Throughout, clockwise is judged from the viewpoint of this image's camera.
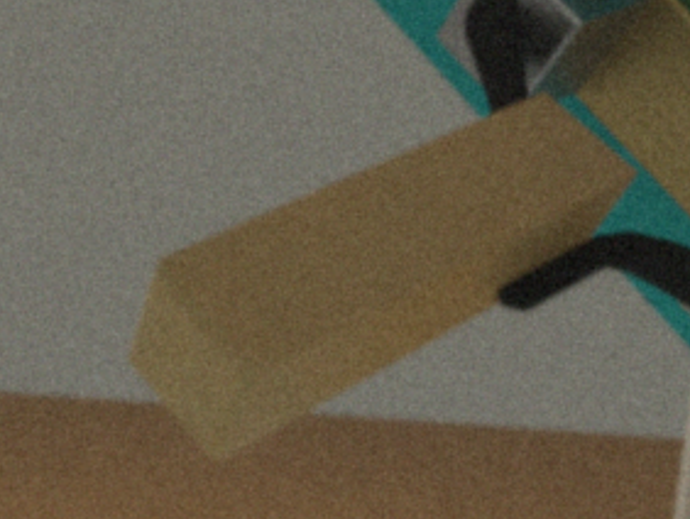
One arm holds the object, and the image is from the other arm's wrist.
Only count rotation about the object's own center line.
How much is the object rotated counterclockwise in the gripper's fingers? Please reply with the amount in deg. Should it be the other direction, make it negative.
6
